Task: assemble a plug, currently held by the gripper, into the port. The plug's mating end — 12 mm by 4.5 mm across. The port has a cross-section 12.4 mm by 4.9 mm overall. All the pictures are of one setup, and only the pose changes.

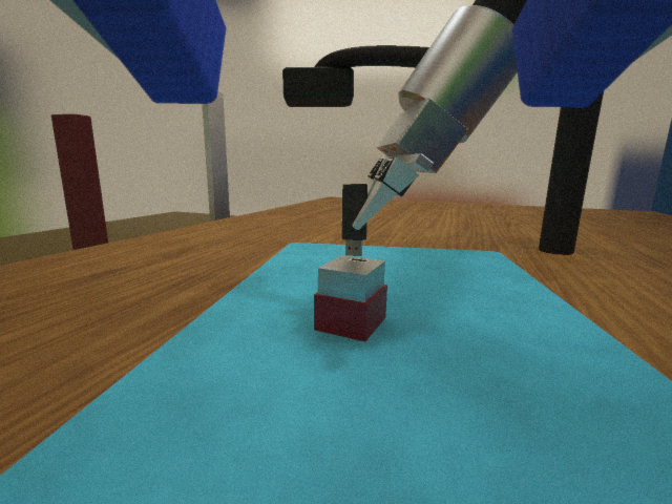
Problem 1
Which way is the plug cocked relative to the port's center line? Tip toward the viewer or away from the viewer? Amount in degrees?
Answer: Toward, 9°
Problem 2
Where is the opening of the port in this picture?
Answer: (358, 260)
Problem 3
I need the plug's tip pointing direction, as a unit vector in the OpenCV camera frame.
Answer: [-0.01, 1.00, 0.07]

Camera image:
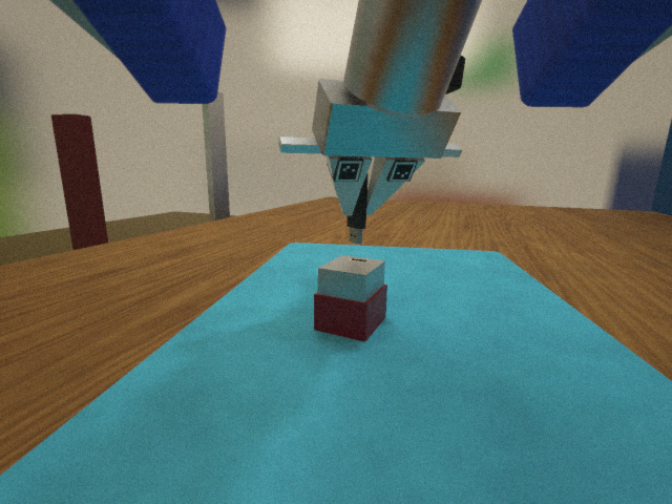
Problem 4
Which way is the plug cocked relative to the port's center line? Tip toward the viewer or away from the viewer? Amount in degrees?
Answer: Toward, 1°
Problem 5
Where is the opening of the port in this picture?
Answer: (358, 260)
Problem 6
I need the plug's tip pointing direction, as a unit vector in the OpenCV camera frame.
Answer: [-0.03, 0.98, 0.21]

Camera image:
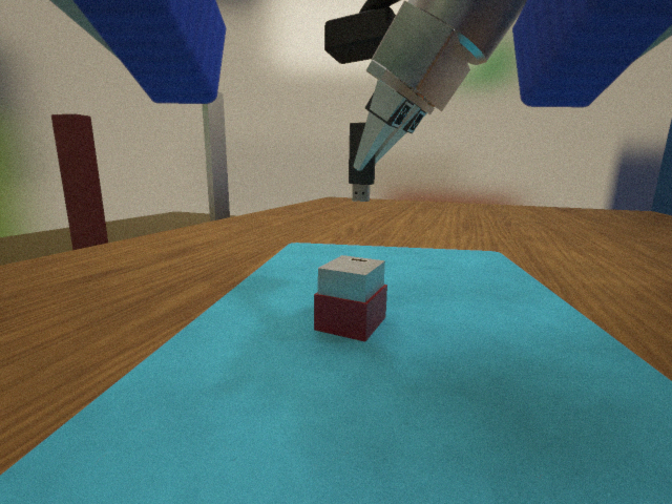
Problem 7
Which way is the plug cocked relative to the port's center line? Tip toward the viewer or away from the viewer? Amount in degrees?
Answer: 0°
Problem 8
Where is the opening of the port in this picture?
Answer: (358, 260)
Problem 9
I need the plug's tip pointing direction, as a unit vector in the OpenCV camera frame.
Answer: [-0.01, 0.97, 0.24]

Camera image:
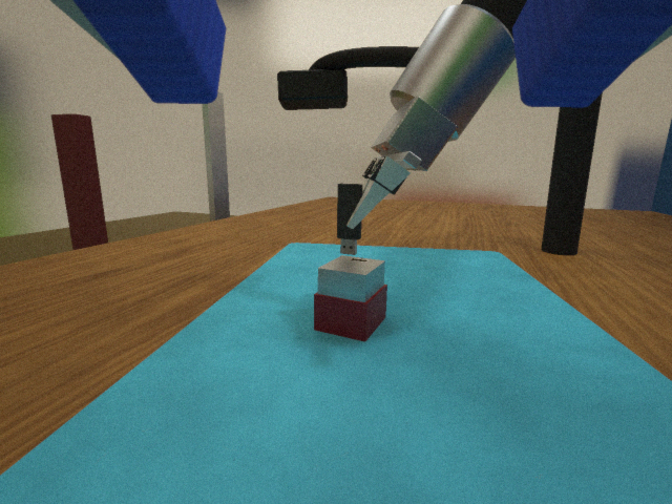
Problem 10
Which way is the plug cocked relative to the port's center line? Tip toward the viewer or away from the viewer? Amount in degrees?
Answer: 0°
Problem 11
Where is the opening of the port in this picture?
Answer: (358, 260)
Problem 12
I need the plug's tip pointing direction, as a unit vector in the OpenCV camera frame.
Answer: [-0.01, 0.97, 0.24]

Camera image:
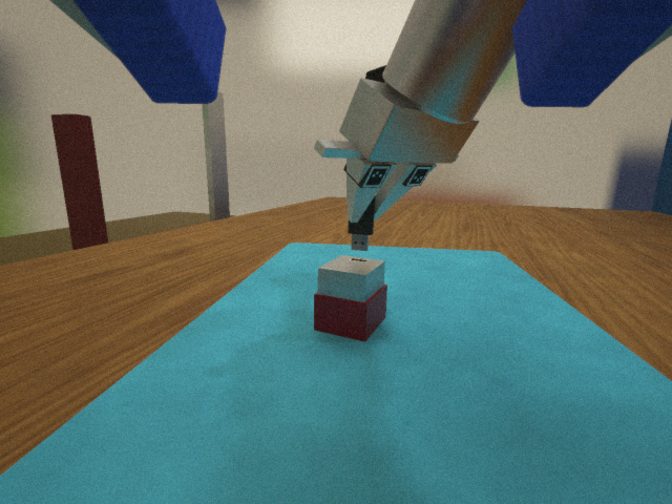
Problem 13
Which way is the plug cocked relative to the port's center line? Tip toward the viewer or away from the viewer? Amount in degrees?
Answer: Toward, 5°
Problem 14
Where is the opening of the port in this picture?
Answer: (358, 260)
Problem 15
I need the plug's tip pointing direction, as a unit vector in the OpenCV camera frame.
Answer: [-0.05, 0.99, 0.16]

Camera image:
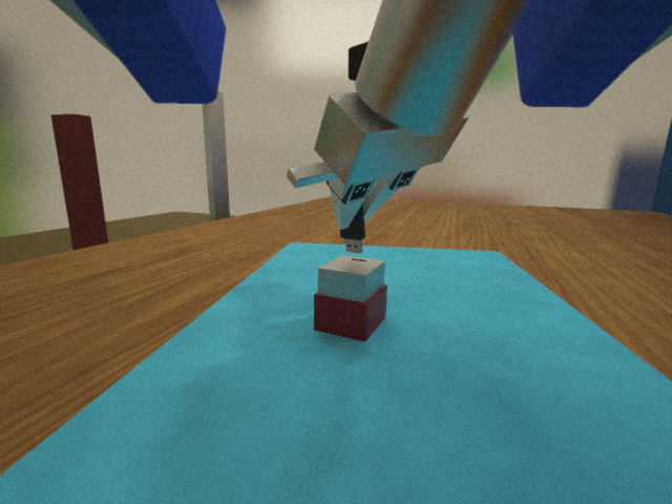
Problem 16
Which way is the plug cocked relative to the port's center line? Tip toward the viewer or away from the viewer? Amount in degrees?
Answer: Away, 14°
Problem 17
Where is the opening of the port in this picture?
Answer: (358, 260)
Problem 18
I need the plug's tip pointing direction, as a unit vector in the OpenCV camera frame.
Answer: [0.12, 0.88, 0.46]

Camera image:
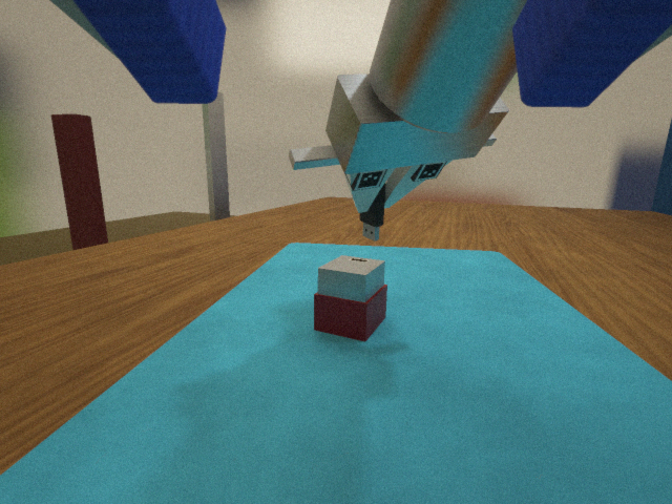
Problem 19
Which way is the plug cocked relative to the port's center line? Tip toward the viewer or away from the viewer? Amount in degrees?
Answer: Away, 15°
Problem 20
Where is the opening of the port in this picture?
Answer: (358, 260)
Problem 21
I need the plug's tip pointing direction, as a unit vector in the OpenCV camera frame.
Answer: [0.01, 0.88, 0.48]

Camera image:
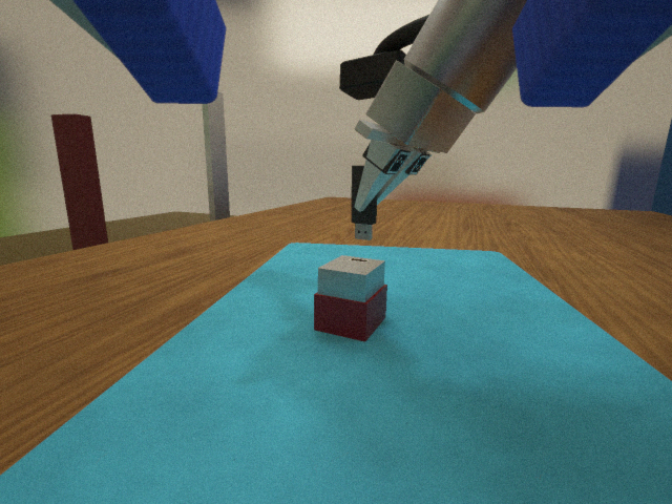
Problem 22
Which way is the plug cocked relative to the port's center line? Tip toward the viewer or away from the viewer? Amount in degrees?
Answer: Away, 1°
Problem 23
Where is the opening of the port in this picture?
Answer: (358, 260)
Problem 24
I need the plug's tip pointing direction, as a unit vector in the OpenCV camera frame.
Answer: [0.00, 0.97, 0.25]
